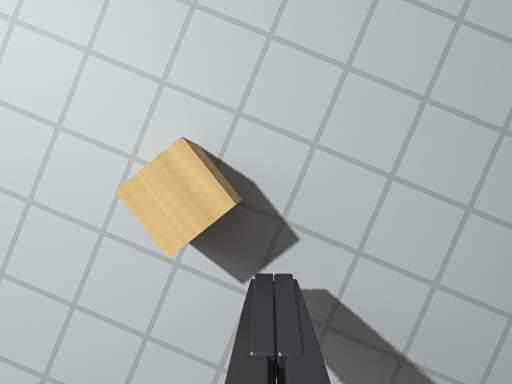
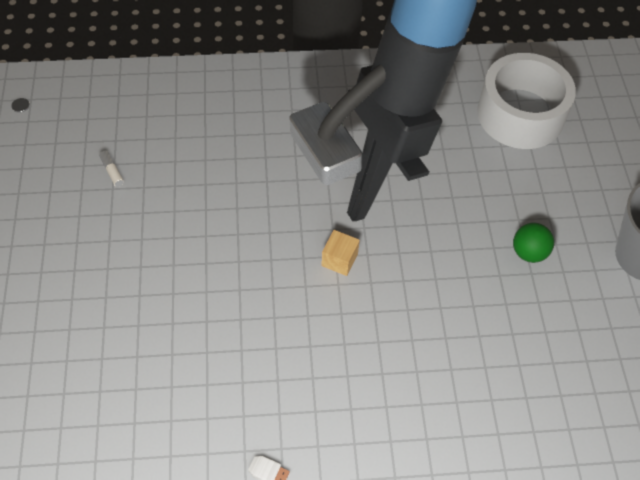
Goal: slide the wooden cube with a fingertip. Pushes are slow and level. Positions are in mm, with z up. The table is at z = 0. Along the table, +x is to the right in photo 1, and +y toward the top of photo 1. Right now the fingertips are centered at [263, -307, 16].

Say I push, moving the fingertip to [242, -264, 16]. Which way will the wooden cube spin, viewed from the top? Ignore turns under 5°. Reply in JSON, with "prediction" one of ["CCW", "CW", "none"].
{"prediction": "CCW"}
